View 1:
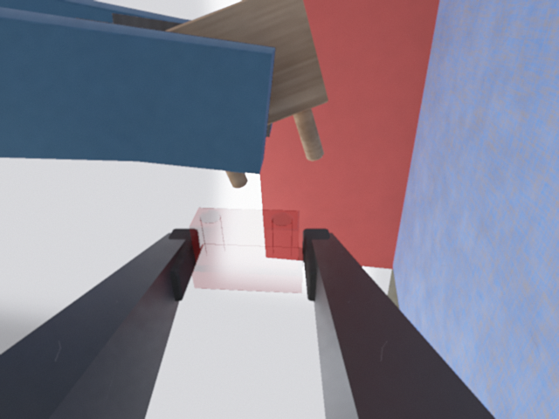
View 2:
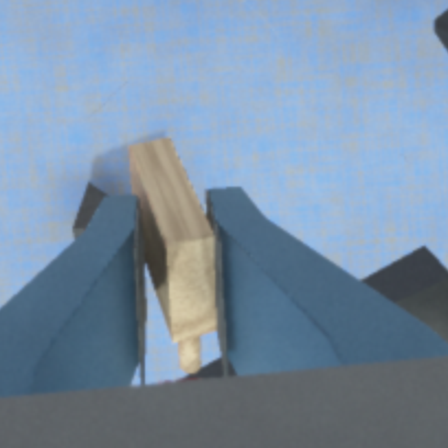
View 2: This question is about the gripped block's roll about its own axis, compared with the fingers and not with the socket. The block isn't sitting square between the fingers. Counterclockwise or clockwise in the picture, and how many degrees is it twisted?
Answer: Counterclockwise, 13°

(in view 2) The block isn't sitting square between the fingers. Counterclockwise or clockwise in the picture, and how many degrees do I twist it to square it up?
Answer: Clockwise, 13°

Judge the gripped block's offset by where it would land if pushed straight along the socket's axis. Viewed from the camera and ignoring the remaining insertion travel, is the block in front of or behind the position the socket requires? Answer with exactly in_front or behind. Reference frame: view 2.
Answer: behind

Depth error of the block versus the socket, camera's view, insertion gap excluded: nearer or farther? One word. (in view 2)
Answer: farther

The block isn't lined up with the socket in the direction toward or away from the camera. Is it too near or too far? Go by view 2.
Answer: Too far

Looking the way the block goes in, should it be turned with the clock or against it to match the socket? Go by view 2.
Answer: With it

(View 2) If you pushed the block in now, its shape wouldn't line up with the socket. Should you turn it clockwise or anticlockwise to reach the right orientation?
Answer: Turn it clockwise.

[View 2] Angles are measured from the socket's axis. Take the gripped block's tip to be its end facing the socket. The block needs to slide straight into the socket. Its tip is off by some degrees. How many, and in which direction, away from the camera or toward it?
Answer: 18 degrees, away from the camera.

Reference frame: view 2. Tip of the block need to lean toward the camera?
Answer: Yes

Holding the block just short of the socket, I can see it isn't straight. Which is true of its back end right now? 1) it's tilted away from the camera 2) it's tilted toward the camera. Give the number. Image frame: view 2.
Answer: 2
